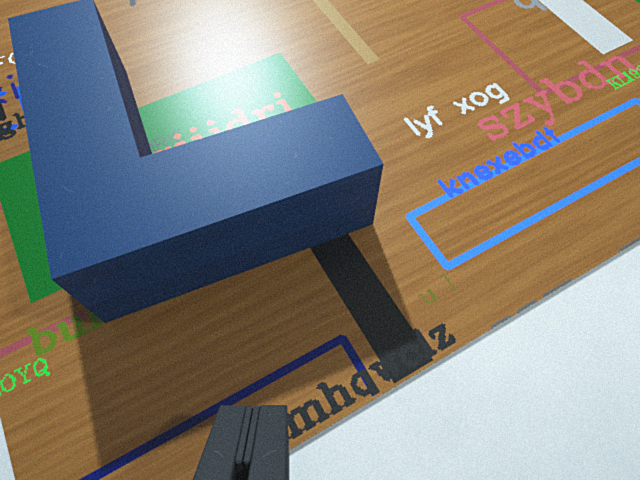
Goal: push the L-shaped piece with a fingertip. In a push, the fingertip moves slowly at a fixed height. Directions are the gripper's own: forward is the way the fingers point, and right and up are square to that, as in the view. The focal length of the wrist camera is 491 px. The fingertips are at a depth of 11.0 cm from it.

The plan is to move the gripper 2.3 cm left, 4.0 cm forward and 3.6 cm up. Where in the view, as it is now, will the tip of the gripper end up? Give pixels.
(180, 225)

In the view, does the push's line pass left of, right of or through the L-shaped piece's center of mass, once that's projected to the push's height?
Through it

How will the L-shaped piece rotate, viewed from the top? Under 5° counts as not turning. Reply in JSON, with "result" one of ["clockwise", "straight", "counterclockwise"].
{"result": "straight"}
